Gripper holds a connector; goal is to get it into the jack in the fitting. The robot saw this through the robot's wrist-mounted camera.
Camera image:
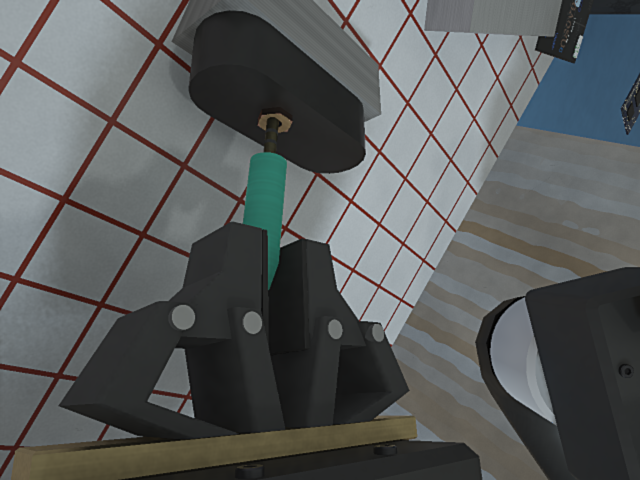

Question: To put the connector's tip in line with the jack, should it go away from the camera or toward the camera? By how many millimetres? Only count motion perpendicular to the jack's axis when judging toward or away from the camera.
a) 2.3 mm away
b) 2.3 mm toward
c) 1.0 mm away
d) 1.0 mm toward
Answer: a
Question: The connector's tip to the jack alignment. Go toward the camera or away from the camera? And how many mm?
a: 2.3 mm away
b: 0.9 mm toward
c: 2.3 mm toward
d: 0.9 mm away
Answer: a
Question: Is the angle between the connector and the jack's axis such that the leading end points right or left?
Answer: right
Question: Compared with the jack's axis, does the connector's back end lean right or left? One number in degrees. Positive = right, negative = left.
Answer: -3
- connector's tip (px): [273, 119]
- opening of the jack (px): [274, 123]
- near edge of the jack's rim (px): [275, 119]
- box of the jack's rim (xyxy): [267, 119, 282, 127]
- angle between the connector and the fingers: 6°
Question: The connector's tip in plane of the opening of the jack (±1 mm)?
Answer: yes
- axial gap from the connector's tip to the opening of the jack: 0.2 mm
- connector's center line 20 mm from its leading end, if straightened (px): [270, 181]
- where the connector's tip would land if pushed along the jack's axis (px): [273, 118]
